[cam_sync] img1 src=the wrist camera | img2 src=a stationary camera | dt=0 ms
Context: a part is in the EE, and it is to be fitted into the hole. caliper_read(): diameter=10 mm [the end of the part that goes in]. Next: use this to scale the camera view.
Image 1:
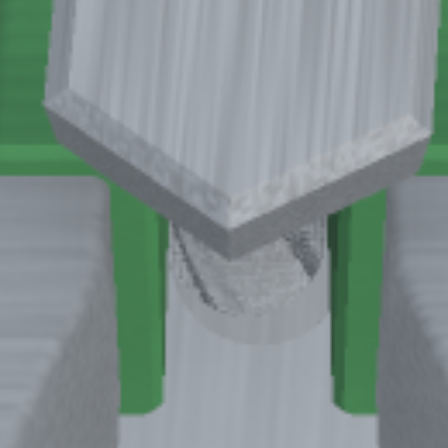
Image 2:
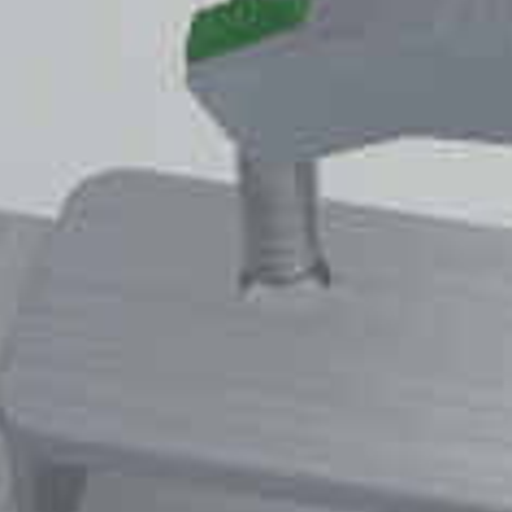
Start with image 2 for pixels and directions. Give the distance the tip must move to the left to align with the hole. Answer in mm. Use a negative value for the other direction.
-0.5
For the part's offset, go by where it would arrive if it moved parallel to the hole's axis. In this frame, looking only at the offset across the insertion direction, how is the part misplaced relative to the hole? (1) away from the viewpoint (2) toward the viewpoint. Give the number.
2
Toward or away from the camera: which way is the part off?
Toward the camera
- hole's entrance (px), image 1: [260, 255]
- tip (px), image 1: [246, 239]
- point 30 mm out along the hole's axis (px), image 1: [262, 172]
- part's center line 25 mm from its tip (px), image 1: [246, 168]
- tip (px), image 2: [281, 258]
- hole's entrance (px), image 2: [285, 278]
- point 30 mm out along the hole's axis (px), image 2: [280, 110]
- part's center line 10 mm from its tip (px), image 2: [279, 203]
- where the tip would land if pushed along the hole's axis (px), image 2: [281, 283]
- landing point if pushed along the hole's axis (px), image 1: [246, 250]
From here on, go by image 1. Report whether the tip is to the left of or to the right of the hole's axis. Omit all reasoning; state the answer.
left
